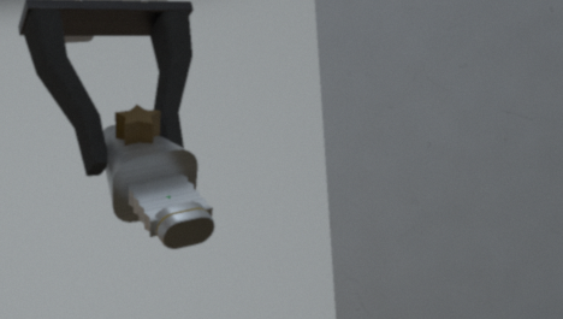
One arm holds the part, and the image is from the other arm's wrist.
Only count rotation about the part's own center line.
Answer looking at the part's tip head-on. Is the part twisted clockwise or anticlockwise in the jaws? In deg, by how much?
Anticlockwise, 9 degrees

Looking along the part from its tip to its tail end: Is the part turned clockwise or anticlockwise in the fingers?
Anticlockwise
